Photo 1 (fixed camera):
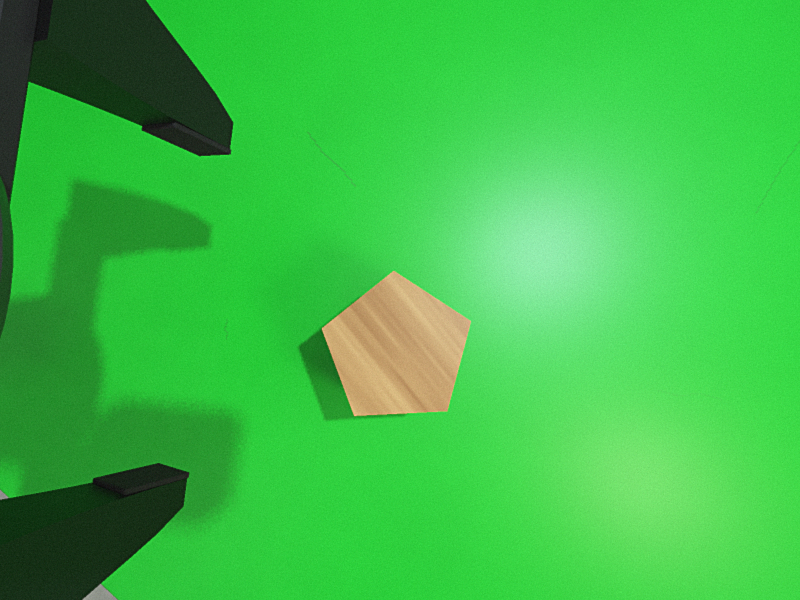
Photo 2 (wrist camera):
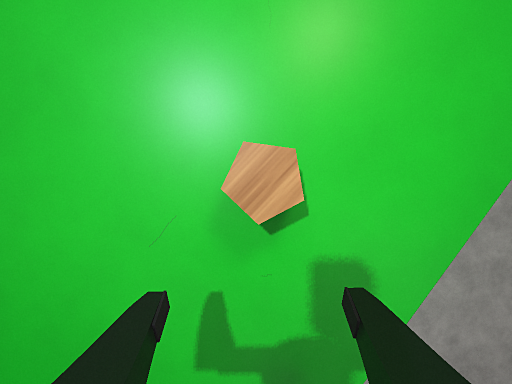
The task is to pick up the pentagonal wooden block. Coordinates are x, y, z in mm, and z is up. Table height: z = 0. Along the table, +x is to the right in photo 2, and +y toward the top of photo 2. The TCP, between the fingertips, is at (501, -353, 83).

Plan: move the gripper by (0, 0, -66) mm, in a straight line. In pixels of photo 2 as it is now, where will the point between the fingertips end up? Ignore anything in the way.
(255, 257)

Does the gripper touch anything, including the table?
No.
